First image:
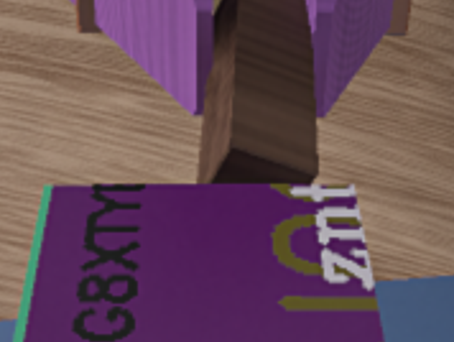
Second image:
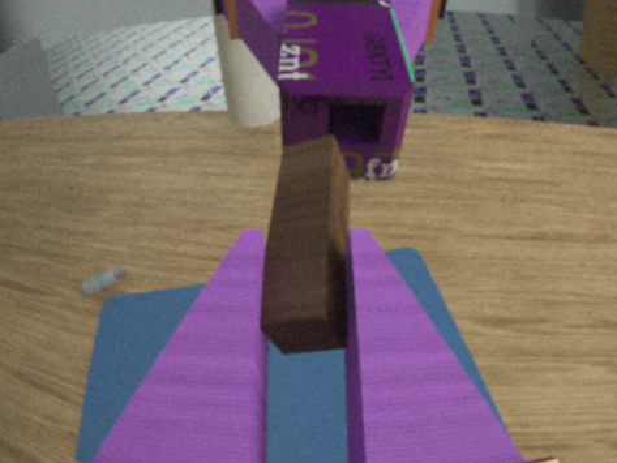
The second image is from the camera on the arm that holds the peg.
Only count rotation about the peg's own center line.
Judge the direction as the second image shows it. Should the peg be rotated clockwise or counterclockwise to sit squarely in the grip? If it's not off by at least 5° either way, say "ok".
clockwise

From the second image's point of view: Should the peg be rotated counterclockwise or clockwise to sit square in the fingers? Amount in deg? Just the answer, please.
clockwise, 21.0°

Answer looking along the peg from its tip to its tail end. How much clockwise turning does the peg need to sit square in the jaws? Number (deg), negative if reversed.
-21.0

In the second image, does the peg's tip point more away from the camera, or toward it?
away

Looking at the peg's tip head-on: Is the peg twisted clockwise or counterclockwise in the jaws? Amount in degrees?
clockwise, 21.0°
